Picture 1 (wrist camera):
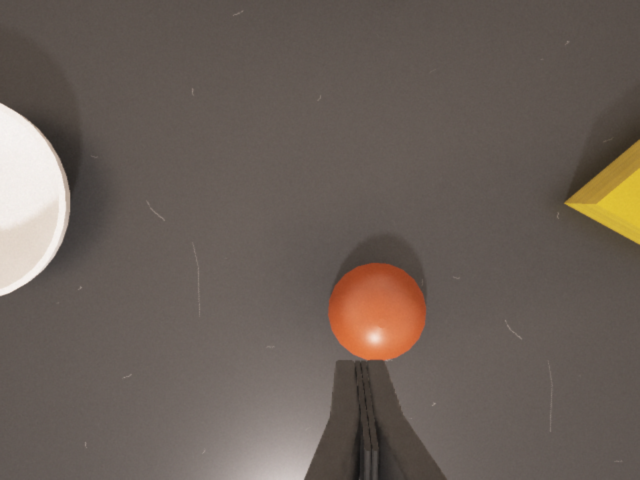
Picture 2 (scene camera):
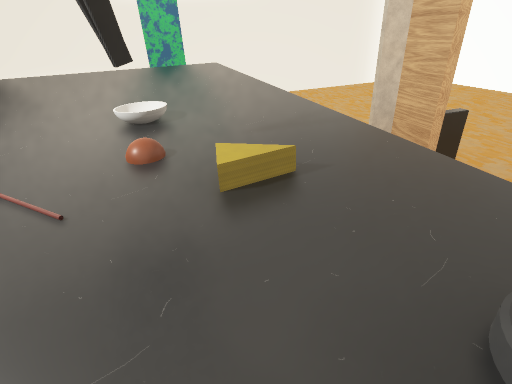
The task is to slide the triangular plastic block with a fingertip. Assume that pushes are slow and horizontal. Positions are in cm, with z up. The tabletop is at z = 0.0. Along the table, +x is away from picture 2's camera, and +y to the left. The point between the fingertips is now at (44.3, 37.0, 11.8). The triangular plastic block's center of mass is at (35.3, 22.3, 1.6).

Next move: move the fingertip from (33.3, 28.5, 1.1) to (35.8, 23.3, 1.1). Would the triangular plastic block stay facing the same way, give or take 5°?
No.
